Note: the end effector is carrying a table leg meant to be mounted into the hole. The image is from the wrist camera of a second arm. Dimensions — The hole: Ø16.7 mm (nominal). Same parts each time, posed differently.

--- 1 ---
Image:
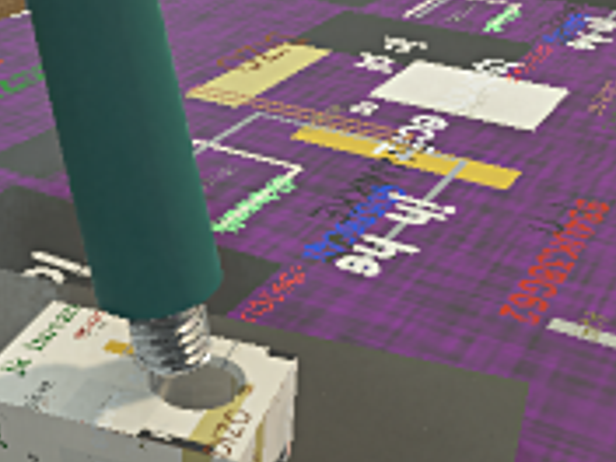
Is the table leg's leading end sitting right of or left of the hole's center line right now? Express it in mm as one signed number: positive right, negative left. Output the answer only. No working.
-4
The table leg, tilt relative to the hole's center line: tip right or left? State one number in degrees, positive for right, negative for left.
10
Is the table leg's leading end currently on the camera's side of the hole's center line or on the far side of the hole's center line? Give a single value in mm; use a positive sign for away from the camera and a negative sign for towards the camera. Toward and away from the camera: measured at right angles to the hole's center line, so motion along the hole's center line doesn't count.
5
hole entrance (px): (197, 380)
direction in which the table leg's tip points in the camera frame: [0.15, 0.80, 0.59]

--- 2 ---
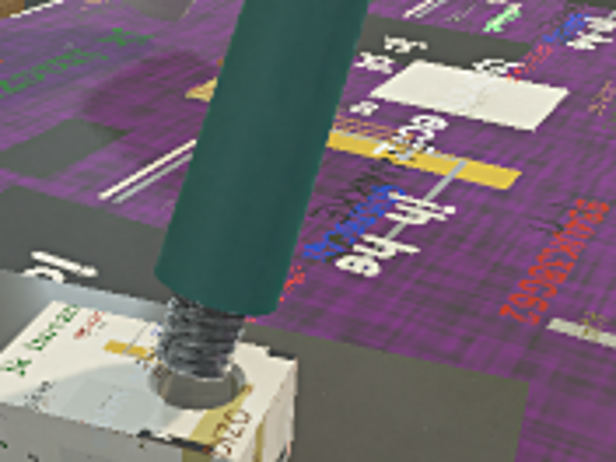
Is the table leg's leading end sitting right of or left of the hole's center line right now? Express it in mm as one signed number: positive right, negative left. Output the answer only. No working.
-1
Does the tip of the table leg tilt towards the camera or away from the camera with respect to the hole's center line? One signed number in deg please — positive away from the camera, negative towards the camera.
-11
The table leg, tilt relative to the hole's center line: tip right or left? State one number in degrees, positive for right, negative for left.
-16
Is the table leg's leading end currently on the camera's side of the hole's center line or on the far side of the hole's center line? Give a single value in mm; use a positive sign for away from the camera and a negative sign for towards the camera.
1
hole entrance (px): (197, 380)
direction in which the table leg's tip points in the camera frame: [-0.30, 0.87, 0.39]

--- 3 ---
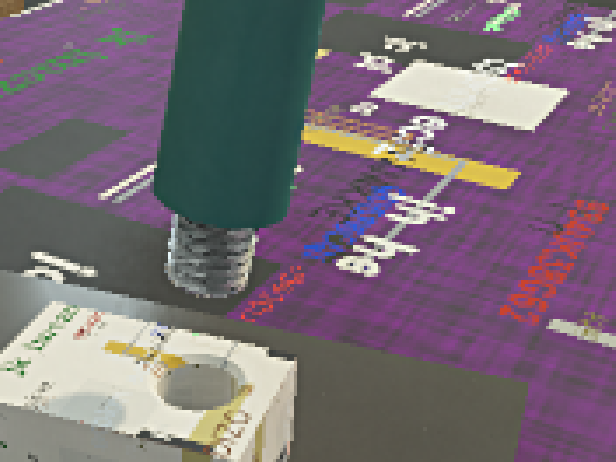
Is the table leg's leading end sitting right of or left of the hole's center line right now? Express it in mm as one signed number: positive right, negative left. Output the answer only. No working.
2
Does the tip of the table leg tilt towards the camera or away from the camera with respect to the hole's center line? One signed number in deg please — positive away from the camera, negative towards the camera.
0
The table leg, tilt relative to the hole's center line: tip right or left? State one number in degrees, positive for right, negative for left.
-9
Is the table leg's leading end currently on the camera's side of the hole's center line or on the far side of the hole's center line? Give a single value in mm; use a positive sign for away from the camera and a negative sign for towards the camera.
2
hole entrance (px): (197, 380)
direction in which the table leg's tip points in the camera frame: [-0.18, 0.80, 0.57]

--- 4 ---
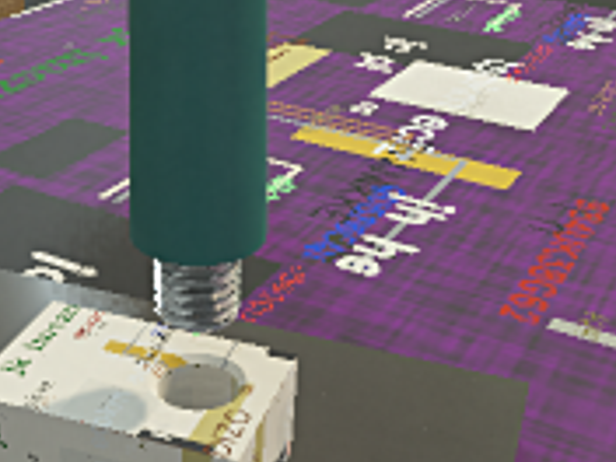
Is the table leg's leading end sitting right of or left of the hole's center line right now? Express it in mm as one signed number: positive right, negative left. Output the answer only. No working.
0
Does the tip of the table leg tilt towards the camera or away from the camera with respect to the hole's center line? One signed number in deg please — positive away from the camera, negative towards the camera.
0
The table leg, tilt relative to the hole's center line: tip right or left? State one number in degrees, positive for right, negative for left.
0
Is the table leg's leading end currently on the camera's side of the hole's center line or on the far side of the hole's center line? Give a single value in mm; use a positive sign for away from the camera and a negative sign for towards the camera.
0
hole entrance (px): (197, 380)
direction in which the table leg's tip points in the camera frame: [-0.03, 0.81, 0.59]

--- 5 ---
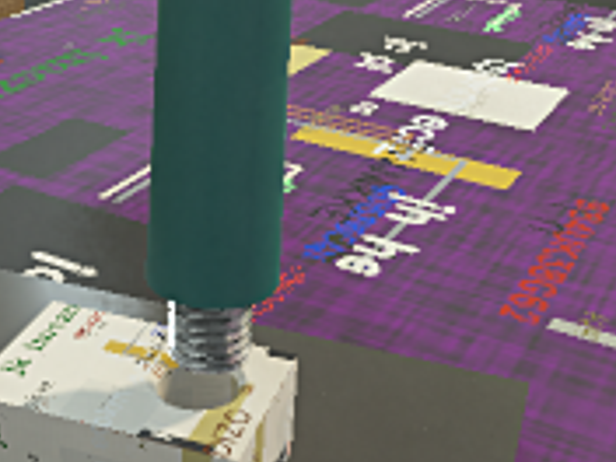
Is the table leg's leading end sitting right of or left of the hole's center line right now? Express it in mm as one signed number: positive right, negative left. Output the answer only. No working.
2
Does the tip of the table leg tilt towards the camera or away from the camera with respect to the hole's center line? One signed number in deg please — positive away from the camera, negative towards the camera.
-2
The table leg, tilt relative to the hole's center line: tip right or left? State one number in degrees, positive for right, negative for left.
-2
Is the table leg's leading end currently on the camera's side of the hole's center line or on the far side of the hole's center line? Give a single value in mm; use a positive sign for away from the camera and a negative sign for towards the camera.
-1
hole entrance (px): (197, 380)
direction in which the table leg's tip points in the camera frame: [-0.06, 0.83, 0.55]

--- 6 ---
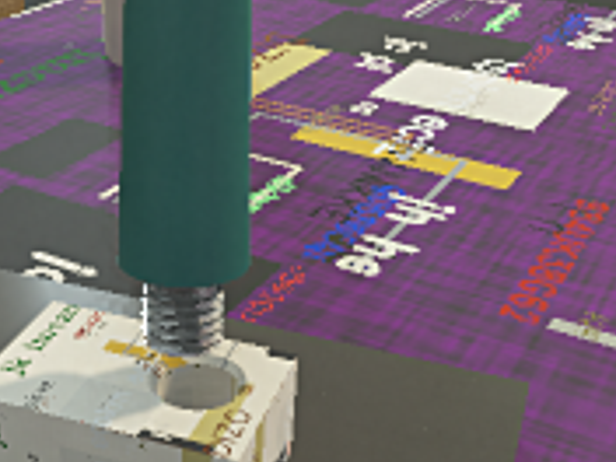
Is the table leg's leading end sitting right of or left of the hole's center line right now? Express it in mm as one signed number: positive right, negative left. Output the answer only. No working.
-3
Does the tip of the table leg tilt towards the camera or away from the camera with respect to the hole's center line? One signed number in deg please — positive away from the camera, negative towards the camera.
-7
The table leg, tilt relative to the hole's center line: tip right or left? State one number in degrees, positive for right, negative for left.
-1
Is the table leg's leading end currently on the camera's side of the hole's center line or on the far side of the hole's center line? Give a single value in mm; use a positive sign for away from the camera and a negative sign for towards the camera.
3
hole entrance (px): (197, 380)
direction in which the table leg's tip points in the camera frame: [-0.05, 0.87, 0.49]

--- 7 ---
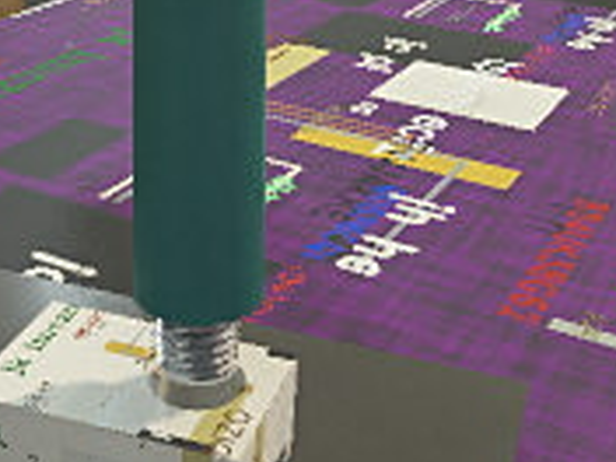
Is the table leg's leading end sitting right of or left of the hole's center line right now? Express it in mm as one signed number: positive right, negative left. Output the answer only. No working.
0
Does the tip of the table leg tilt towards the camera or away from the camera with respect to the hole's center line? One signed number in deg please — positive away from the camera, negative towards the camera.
0
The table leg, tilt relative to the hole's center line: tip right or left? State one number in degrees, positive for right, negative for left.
0
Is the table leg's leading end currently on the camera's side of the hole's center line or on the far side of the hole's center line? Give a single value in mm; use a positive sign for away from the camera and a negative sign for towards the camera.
0
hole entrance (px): (197, 380)
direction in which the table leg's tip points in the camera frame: [-0.03, 0.81, 0.59]
